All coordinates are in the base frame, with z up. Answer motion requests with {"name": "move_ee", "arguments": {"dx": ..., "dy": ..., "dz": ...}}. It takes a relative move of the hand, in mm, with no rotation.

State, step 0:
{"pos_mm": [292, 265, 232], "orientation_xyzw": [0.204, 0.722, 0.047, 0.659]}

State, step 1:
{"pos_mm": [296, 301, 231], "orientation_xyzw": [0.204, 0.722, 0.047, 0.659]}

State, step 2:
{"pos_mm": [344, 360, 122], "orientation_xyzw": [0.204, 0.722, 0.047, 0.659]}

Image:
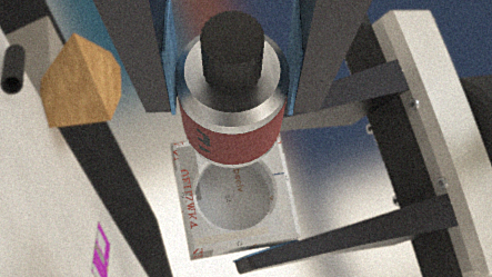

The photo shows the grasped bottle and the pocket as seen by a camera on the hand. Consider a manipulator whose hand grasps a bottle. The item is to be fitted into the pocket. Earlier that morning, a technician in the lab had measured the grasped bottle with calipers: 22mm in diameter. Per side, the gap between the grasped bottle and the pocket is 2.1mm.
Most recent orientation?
[0.204, 0.722, 0.047, 0.659]
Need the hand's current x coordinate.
344 mm
